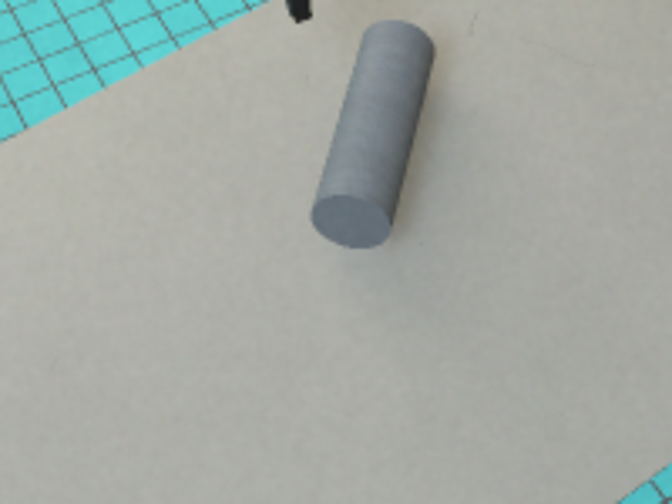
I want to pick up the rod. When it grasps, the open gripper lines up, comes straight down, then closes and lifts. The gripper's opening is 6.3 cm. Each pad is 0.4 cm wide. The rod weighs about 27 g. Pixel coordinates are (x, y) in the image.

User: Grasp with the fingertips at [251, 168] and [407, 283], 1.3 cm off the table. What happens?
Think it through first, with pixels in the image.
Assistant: Way in: clear.
The fingers overlap it by 0.7 cm from their tips.
They only catch its edge, so the first finger pushes it aside.
Answer: A finger catches its edge, and pushes it aside.
